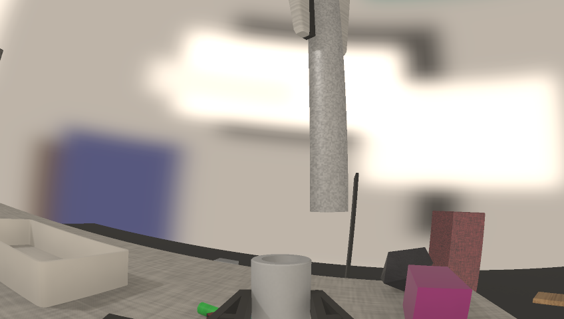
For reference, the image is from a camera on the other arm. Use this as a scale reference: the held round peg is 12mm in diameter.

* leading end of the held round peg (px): (328, 211)
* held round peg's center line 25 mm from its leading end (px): (328, 132)
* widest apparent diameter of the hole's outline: 39 px
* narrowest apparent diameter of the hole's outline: 7 px
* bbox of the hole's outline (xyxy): [261, 255, 301, 262]
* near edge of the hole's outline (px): (279, 262)
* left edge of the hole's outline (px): (261, 258)
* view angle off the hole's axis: 80°
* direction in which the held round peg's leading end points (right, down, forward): [-0.01, 0.99, -0.13]
